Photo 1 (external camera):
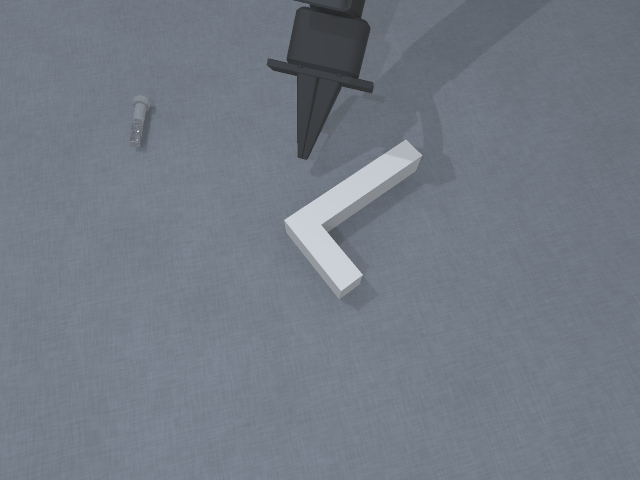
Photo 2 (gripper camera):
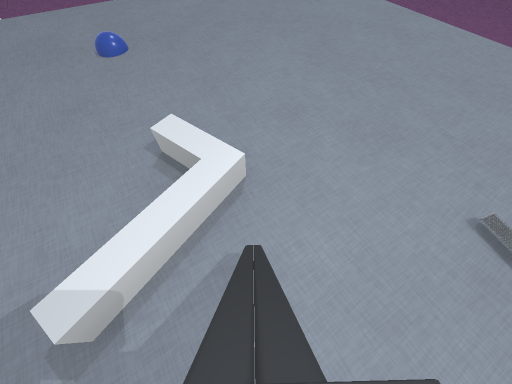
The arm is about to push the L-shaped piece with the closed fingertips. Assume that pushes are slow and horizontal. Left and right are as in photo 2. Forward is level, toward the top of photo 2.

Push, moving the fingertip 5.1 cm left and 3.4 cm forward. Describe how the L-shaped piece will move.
It slides along with almost no turn.

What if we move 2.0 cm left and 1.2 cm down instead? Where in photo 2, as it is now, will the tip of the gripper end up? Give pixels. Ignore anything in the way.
[221, 253]
